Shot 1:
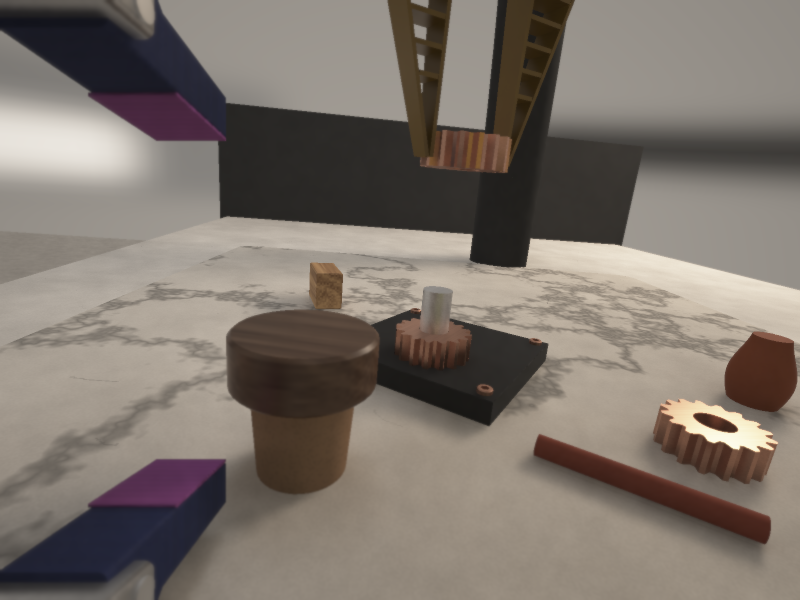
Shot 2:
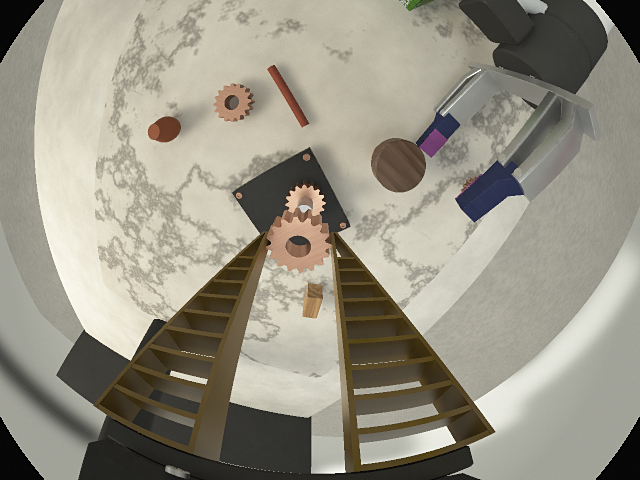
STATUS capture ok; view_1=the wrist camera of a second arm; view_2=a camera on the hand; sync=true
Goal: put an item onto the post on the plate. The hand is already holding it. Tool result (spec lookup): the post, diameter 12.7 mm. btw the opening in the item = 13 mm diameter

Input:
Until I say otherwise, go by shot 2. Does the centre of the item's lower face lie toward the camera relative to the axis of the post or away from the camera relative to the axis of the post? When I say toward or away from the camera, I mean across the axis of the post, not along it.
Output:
toward
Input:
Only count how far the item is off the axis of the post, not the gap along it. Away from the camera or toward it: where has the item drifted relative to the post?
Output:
Toward it
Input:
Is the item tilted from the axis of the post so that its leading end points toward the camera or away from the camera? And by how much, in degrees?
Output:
0°
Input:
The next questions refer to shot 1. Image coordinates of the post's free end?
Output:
[438, 289]
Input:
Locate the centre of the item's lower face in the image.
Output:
[462, 169]
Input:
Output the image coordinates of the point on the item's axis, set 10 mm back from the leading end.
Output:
[465, 141]
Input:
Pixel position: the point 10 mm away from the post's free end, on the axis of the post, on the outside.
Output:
[440, 266]
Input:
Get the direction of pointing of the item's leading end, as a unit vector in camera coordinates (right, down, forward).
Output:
[-0.08, 0.96, 0.26]
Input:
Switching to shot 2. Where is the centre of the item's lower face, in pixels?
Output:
[299, 235]
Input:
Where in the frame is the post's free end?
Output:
[304, 212]
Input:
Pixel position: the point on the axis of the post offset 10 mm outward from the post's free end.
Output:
[303, 218]
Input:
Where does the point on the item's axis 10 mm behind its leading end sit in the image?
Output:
[298, 245]
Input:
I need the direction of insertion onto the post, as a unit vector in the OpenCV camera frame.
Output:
[-0.01, -0.51, 0.86]
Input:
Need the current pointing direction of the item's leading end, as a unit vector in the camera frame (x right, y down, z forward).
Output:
[-0.01, -0.51, 0.86]
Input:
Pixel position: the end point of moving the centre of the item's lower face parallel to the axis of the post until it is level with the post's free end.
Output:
[304, 202]
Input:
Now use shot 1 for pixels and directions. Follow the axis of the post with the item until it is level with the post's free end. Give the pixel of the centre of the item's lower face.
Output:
[448, 294]
